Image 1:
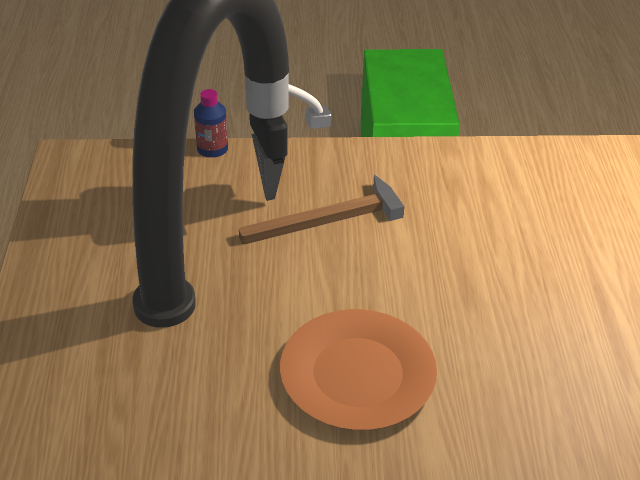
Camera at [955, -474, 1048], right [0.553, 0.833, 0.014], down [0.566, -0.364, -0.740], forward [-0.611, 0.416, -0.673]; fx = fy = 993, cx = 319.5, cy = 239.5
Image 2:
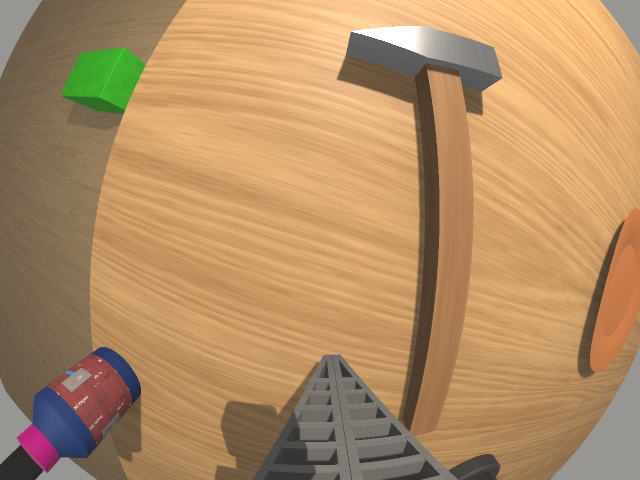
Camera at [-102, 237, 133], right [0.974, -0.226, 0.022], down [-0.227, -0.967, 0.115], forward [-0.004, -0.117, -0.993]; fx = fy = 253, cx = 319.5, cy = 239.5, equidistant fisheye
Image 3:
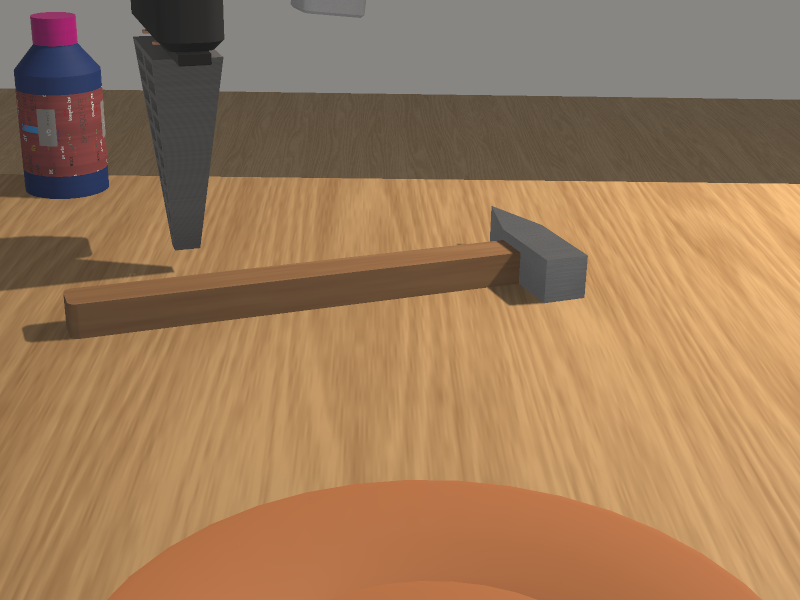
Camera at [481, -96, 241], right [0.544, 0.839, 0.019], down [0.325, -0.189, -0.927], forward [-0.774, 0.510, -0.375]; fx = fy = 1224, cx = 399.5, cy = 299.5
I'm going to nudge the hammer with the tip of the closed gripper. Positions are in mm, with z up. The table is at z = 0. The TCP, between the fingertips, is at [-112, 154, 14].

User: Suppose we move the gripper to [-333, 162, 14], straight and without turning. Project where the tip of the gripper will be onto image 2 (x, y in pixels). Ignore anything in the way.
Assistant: [79, 367]

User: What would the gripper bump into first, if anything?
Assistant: The bottle
